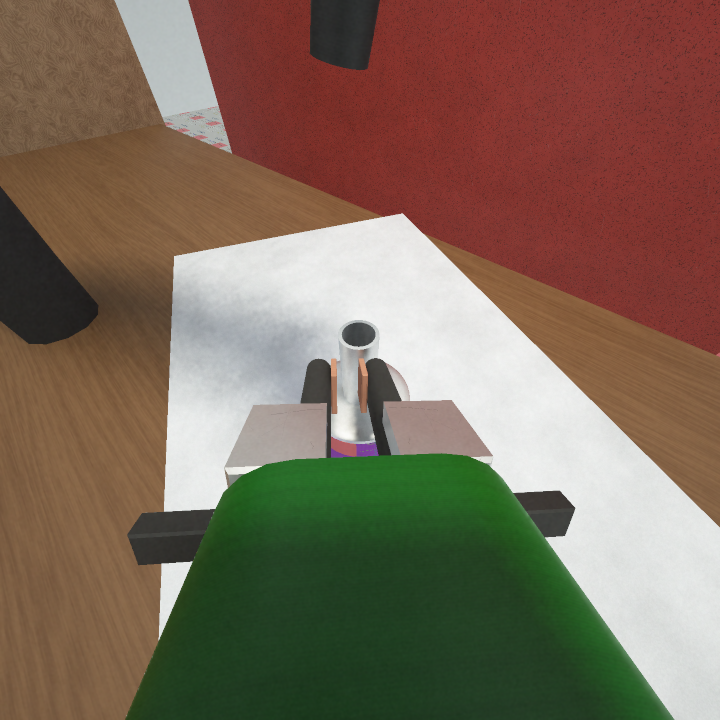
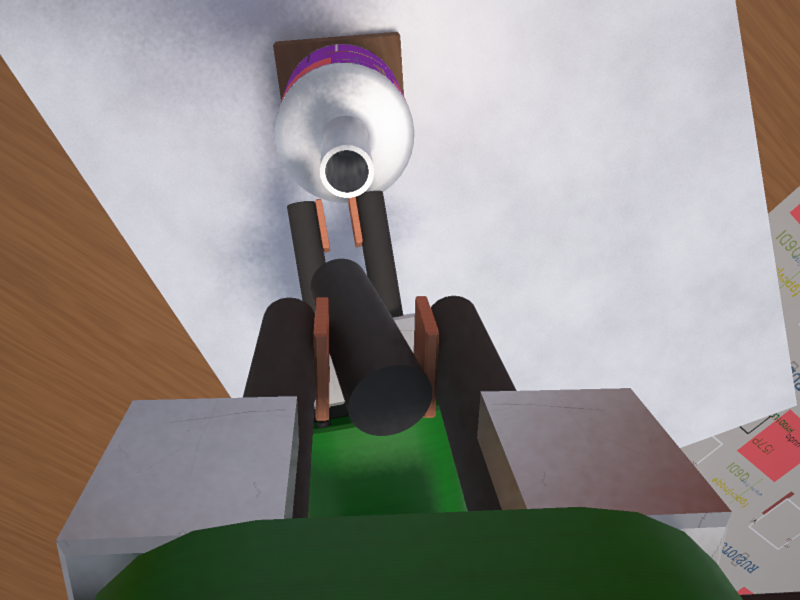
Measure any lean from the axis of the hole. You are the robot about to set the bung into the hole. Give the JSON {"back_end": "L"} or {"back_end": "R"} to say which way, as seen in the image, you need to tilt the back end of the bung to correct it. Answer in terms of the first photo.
{"back_end": "L"}
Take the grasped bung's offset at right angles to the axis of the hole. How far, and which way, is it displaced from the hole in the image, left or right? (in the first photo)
3.3 mm left
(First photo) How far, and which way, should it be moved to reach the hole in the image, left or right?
3.3 mm right
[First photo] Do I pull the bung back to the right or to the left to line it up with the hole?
right
